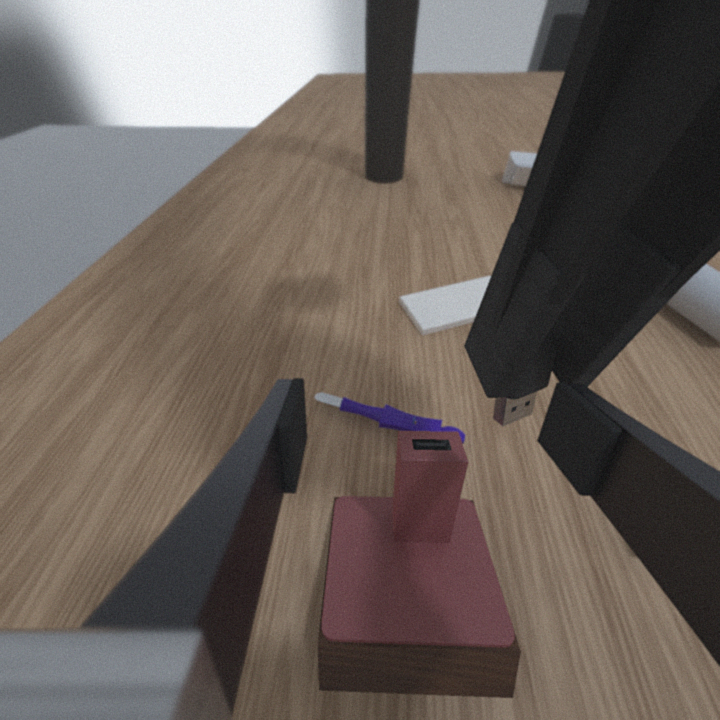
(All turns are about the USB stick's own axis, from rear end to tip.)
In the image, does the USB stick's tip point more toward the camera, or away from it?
away
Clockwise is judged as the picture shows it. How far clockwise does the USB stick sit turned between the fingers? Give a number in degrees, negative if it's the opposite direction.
-17
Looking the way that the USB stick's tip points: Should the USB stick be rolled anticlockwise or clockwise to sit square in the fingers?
clockwise
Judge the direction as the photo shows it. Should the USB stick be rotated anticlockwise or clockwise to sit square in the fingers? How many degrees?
clockwise, 17 degrees
